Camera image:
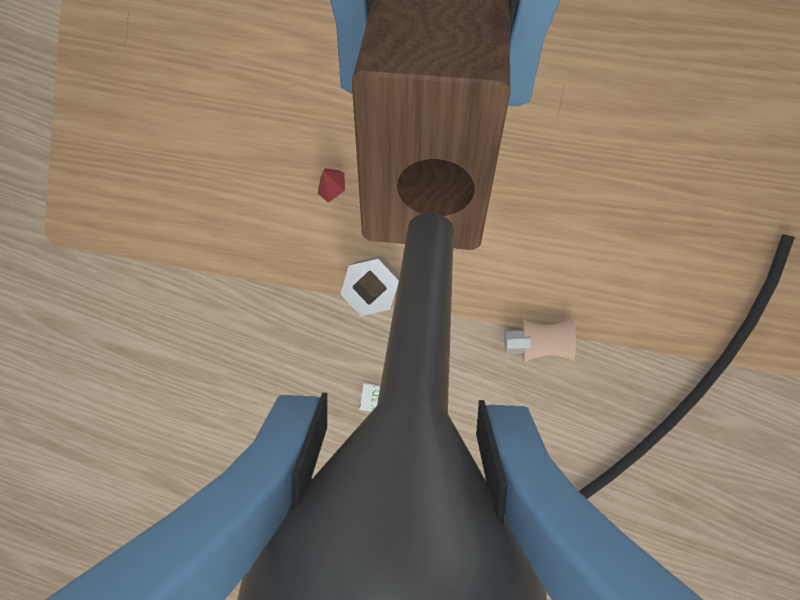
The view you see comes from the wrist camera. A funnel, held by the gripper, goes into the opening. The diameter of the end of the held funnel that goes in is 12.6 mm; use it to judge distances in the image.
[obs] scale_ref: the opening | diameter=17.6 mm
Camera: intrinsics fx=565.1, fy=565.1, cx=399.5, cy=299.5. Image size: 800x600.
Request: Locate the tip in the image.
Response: (430, 229)

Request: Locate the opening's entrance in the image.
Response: (435, 189)

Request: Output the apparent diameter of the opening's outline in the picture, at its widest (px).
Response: 77 px

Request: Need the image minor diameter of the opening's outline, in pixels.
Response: 57 px

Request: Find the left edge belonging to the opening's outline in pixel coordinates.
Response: (397, 185)

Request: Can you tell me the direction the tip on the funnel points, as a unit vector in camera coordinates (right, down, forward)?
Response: [0.11, -0.81, 0.57]

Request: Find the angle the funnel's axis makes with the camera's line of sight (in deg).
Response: 48°

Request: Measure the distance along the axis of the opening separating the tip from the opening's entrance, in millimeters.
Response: 10.5 mm

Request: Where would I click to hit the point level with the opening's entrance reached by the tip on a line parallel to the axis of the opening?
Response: (434, 195)

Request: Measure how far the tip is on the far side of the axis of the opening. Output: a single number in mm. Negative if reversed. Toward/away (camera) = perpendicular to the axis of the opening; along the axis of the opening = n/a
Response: 1.9

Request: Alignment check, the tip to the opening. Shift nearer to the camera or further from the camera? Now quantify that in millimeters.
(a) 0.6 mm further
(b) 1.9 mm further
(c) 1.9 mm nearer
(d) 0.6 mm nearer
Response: c

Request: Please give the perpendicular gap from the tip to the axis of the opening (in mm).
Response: 1.9 mm
